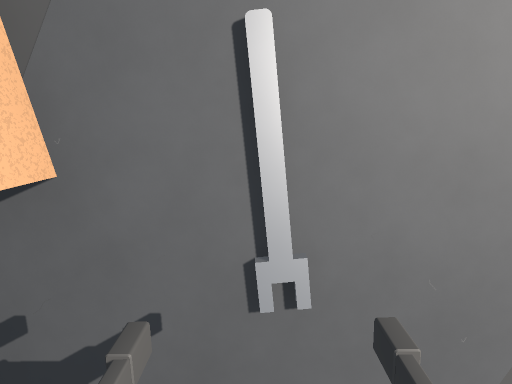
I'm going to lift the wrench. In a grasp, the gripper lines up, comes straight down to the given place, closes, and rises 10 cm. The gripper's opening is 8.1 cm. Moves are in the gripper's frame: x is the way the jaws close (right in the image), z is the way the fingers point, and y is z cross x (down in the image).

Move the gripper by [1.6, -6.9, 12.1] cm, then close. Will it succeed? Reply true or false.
true

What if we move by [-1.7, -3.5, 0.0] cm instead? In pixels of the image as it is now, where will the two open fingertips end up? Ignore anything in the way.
[95, 248] and [328, 243]

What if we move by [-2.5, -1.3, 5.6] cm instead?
[134, 250] and [289, 247]
